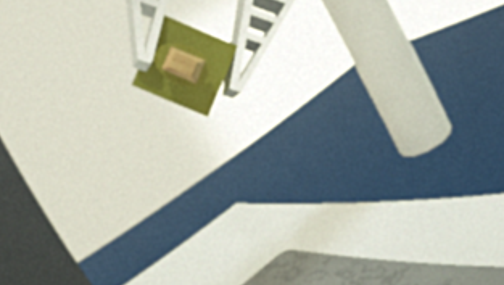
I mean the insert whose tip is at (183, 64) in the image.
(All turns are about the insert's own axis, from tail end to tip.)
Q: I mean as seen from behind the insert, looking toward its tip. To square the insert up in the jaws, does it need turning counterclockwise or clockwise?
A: Clockwise

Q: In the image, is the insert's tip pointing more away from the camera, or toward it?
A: Toward

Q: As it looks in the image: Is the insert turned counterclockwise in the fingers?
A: No
